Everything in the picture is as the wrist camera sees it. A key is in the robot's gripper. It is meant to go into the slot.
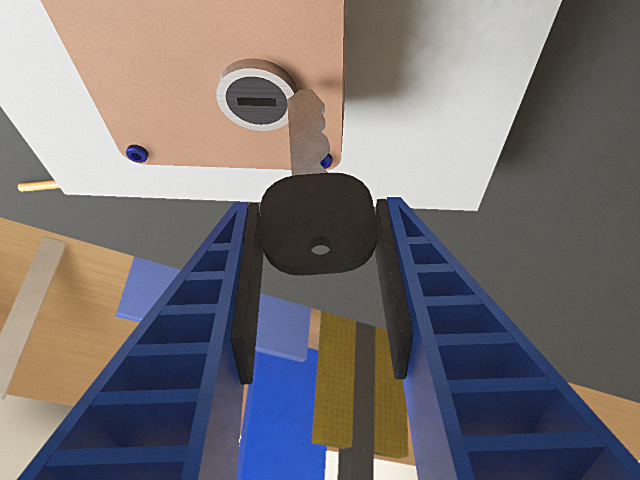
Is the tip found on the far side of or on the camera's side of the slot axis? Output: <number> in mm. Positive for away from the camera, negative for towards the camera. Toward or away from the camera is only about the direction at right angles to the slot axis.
-6

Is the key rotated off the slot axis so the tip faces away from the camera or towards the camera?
away

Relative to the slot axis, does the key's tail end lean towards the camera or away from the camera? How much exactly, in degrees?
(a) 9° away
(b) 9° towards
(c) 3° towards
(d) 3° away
c

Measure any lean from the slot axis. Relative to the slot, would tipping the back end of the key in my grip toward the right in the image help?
No

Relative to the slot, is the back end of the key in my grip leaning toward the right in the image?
Yes

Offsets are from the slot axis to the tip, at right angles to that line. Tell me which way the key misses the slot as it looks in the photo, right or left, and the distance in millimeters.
Right, 11 millimeters

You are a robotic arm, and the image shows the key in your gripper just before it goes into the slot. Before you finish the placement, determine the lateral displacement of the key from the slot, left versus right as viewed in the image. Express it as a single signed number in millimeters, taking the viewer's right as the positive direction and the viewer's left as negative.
+11 mm

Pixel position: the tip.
(306, 93)

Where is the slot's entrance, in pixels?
(256, 101)

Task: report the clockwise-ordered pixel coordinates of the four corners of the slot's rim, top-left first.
(236, 97), (275, 98), (276, 106), (238, 105)

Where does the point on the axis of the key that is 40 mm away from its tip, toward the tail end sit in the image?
(319, 232)

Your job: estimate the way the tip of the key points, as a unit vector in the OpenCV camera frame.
[-0.08, -0.82, 0.56]

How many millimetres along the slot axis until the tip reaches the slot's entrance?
0 mm

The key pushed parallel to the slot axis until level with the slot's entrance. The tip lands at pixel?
(306, 92)

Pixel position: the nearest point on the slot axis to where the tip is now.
(256, 102)
